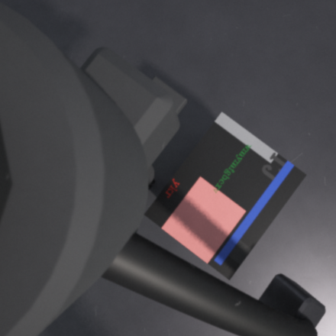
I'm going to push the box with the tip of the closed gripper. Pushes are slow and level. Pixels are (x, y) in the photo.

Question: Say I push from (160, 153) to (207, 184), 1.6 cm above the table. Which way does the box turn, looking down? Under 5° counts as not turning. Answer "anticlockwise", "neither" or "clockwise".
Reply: neither
